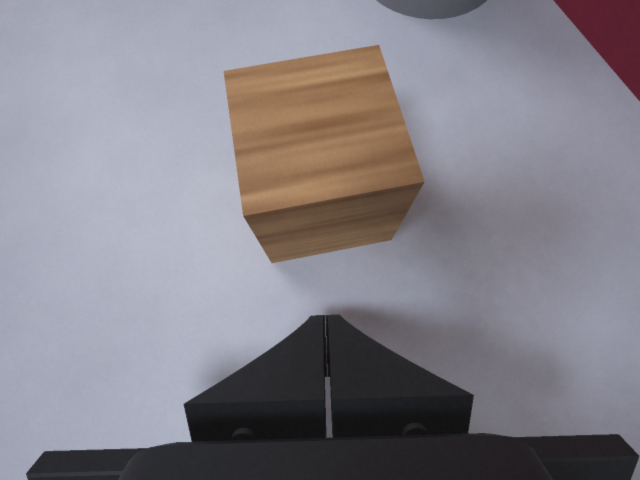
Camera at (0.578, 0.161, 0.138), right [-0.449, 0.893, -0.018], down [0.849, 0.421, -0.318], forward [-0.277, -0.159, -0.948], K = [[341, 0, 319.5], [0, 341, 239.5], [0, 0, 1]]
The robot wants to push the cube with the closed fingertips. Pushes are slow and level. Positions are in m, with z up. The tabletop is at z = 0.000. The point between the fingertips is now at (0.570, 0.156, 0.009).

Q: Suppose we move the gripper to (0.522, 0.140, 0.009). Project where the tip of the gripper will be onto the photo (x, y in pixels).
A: (341, 202)

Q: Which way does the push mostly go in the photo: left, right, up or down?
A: up

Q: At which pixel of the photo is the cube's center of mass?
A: (319, 167)

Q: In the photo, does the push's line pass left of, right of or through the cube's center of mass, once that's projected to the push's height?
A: Right of it

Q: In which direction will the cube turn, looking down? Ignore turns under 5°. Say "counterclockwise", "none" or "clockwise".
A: counterclockwise
